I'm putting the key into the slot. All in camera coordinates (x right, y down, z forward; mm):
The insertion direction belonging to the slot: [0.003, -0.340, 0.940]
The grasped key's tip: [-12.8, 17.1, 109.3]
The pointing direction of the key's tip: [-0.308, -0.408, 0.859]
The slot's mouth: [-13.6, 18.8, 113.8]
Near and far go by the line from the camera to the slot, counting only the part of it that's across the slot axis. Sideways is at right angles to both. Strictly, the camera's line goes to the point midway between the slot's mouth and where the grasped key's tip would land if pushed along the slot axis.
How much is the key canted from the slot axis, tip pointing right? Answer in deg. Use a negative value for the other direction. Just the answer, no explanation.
-19

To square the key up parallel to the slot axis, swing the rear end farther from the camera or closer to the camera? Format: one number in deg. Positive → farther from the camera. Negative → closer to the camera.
-1

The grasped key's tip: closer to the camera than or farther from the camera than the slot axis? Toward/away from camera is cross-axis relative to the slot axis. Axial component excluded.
closer
